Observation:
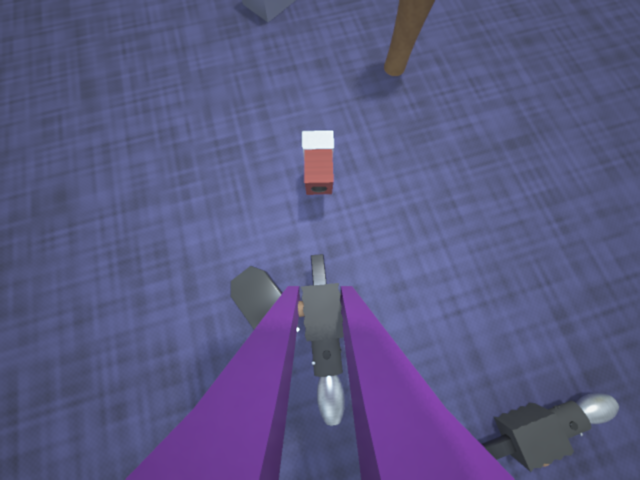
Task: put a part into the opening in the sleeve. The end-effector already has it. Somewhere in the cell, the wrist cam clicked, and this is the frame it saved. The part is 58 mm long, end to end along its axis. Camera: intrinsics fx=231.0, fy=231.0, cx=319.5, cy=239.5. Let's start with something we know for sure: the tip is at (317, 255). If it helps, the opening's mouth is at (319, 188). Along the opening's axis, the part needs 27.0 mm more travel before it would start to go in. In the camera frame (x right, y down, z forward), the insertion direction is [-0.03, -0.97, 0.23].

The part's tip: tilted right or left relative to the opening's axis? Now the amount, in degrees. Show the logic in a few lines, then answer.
Tip at (317, 255)
50 mm back along its center line: (330, 395)
If it were straight, that would be at (320, 395)
The difference has a component of 10.1 px right
At about 2.85 px/mm, that's 10.1 / 2.85 = 3.5 mm
Its tail end leans asin(3.5 / 50) = 4° that way, so its tip points left
So: Left, 4 degrees
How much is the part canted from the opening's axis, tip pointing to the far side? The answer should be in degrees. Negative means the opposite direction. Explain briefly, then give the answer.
If it were straight, the part would be seen about 81° from end-on
It's seen about 81° from end-on
Its tail end leans 81 - 81 = 0°
So: 0
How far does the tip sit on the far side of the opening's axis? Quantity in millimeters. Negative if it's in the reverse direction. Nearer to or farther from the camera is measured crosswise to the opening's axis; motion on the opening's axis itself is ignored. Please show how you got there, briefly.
Tip at (317, 255), opening at (319, 188)
Gap along the axis ≈ 27.0 mm
Pushed straight in, it lands at (315, 192)
Its miss has a component of 3.6 px to the far side
Scale that way ≈ 1.04 px/mm
Offset = 3.6 / 1.04 = 3.5 mm
So: 3.5
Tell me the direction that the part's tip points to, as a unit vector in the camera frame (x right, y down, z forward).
[-0.10, -0.97, 0.23]
